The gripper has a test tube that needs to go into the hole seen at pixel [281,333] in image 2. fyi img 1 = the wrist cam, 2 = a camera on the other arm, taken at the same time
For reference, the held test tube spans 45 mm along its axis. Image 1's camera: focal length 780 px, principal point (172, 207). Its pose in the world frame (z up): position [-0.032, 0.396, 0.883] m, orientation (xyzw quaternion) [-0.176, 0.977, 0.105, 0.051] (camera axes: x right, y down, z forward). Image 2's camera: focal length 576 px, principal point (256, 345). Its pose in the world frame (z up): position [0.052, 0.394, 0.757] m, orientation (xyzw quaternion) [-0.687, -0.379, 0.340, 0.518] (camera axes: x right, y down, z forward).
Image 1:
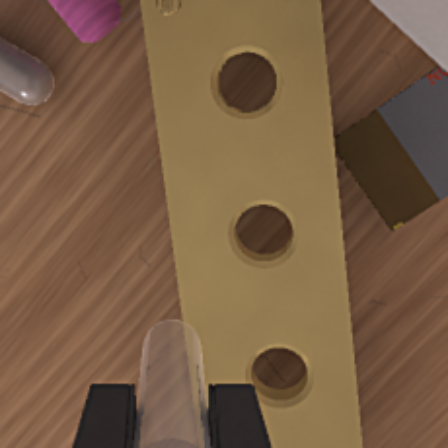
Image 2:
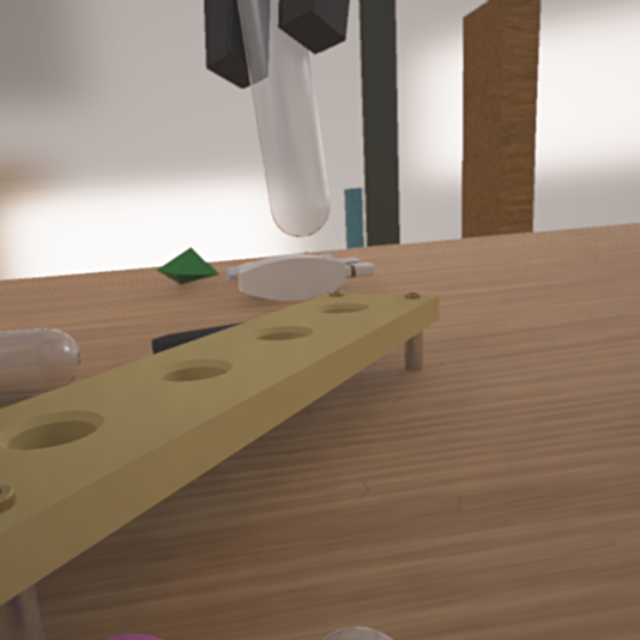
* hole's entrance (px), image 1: (279, 376)
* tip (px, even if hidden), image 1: (172, 337)
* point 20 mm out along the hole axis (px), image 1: (279, 420)
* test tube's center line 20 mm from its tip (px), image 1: (172, 387)
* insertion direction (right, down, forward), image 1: [0.14, -0.19, 0.97]
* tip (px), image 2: (304, 236)
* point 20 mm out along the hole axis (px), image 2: (275, 241)
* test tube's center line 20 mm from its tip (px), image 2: (286, 115)
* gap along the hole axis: 22 mm
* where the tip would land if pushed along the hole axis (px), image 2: (311, 360)
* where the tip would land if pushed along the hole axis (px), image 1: (186, 300)
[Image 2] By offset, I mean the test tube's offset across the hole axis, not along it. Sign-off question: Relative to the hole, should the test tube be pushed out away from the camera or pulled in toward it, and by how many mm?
Out away from the camera, 24 mm
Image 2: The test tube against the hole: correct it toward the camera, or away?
away
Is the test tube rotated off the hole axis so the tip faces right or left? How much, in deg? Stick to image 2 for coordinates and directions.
5° right
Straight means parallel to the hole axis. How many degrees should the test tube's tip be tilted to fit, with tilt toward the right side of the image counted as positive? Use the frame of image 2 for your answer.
-5°
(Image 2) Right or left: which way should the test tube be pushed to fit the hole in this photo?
It should be pushed to the left.
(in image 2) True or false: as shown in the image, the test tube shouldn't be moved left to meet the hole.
False
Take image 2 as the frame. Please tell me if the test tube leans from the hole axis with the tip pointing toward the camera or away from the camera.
toward
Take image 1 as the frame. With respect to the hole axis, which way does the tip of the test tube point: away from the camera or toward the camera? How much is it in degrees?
0°
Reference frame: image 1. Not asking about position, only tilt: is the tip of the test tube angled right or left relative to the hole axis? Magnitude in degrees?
8° left
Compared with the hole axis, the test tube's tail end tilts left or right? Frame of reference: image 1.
right
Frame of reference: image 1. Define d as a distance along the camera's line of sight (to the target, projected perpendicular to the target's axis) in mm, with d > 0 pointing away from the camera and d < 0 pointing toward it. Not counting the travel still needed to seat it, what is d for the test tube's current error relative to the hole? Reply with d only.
-12
